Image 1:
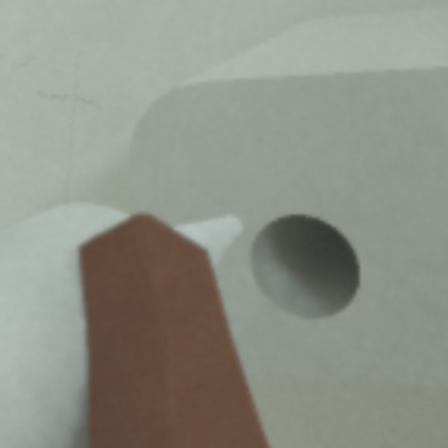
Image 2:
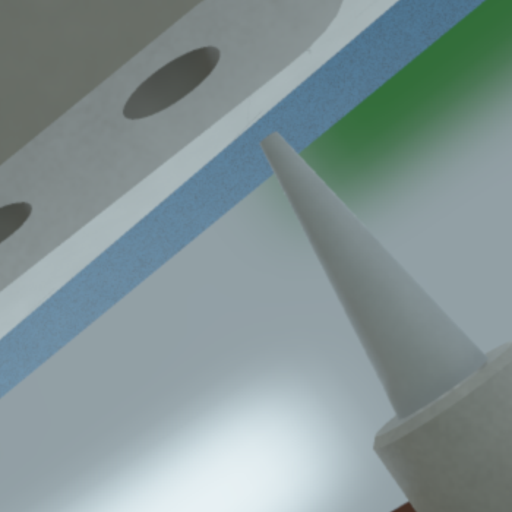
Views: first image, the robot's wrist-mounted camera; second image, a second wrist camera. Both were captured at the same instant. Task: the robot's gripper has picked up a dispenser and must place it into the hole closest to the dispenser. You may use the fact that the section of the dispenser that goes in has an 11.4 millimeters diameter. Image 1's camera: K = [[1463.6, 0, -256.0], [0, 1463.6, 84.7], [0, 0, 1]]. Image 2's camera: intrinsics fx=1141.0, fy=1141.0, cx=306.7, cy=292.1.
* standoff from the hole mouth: 8.8 mm
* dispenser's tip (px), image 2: (268, 137)
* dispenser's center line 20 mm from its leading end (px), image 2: (376, 292)
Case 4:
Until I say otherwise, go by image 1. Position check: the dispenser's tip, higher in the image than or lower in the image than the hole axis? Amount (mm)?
6.0 mm higher
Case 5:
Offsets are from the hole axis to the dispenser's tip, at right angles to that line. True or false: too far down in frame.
False
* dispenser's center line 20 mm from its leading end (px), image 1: (154, 273)
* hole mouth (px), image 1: (304, 267)
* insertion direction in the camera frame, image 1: [0.62, -0.20, 0.76]
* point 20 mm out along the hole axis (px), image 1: (236, 326)
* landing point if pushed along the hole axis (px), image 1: (261, 204)
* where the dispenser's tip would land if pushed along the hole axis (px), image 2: (221, 71)
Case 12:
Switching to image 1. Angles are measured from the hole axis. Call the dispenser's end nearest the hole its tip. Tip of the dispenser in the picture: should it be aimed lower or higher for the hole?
higher
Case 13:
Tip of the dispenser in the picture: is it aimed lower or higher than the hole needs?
lower
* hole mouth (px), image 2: (172, 83)
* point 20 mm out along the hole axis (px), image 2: (283, 243)
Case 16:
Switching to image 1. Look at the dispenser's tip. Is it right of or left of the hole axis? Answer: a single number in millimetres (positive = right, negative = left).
-5.2
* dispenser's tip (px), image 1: (231, 226)
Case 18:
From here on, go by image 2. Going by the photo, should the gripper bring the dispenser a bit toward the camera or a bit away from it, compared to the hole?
A bit toward the camera, 6.3 mm.
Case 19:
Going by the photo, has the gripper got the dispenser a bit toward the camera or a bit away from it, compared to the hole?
A bit away from the camera, 6.3 mm.
